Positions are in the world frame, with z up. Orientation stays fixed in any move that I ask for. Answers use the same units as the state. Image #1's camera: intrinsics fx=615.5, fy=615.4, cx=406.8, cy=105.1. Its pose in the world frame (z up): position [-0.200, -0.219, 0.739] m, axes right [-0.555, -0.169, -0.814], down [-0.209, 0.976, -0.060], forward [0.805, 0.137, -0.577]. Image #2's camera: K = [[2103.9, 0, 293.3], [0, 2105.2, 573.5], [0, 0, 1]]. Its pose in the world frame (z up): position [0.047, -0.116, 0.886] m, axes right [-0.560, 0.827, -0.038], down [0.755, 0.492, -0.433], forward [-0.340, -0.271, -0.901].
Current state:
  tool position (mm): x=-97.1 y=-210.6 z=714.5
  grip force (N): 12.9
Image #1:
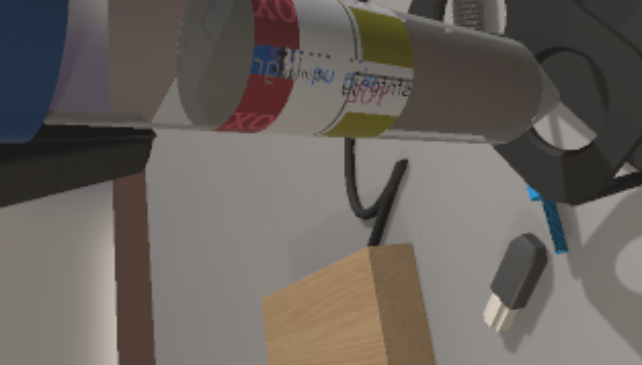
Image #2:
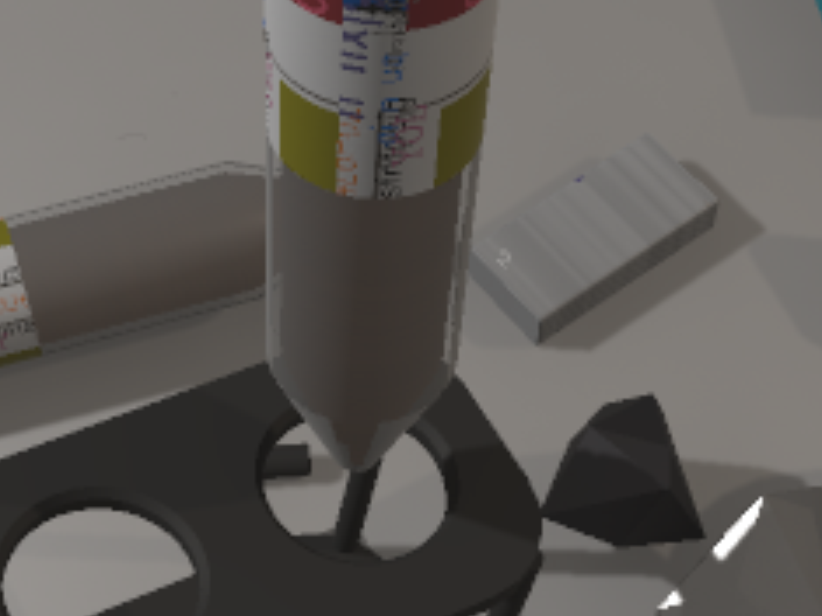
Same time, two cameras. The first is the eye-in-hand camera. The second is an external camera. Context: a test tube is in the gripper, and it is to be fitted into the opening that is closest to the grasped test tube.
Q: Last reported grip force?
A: 12.9 N

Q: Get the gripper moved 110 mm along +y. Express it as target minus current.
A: x=0.0 y=110.0 z=0.0

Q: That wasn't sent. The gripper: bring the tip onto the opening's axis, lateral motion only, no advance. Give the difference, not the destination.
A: x=-0.1 y=1.1 z=-0.1
